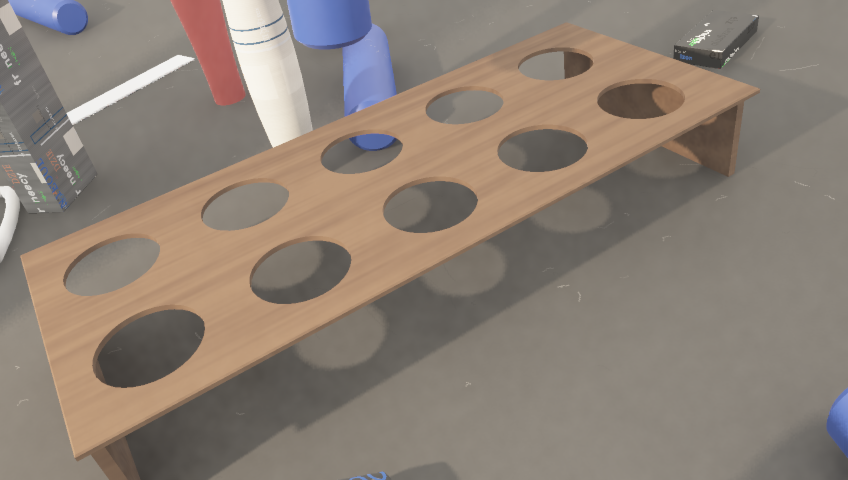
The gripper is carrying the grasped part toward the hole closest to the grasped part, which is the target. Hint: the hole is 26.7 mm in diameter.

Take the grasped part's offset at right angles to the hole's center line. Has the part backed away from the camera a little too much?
Yes
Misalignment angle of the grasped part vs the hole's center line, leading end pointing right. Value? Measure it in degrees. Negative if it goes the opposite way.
-4
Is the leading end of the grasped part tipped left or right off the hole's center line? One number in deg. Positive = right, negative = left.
-4
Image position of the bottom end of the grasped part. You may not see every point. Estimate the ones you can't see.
(334, 36)
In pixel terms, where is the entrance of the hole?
(361, 150)
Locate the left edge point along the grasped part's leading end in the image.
(302, 41)
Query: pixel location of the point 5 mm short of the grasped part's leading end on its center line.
(331, 19)
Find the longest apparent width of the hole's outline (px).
84 px
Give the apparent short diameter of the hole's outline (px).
42 px
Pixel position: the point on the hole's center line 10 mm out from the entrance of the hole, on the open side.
(354, 123)
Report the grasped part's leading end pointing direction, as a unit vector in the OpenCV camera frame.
[0.08, 0.79, 0.60]
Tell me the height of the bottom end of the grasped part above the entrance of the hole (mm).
37.3 mm
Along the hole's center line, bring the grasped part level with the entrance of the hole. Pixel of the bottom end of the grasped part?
(360, 147)
